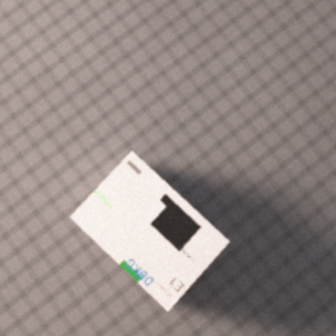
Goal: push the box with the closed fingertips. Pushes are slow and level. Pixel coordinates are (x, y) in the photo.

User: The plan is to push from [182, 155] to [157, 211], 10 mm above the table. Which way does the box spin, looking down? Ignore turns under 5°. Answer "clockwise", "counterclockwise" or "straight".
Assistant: straight
